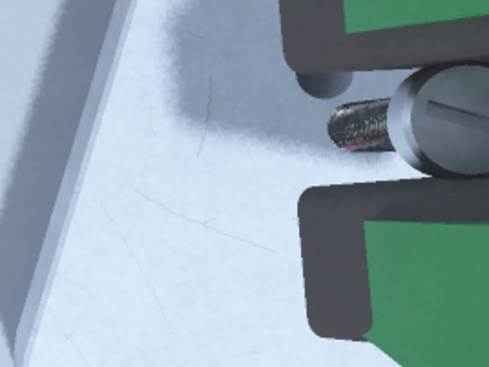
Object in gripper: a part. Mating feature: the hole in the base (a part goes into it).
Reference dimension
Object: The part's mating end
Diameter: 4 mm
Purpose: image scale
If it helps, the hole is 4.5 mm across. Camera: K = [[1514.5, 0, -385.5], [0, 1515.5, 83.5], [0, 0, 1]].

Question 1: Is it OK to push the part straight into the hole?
Not yet. Shift the part 0.6 mm left and 4.7 mm up in the image. Then push it straight in.
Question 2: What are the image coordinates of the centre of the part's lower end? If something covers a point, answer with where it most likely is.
(352, 127)
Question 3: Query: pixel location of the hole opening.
(324, 72)
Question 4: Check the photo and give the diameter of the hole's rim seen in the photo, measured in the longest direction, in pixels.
58 px
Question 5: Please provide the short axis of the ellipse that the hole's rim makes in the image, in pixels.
53 px
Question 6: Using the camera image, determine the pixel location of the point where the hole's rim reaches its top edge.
(323, 45)
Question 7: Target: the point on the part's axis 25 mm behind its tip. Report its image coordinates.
(459, 120)
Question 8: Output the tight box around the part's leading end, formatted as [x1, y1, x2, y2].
[326, 103, 378, 151]
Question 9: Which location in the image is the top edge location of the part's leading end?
(351, 103)
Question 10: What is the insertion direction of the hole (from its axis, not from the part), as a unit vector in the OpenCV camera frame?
[0.22, 0.04, 0.97]
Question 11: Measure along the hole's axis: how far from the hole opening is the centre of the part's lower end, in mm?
Hard to tell from nearly end-on: roughly 2 to 17 mm. A look from the side would settle it.
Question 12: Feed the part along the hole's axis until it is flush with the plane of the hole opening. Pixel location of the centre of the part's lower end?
(333, 128)
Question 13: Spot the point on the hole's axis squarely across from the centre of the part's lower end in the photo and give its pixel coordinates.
(343, 68)
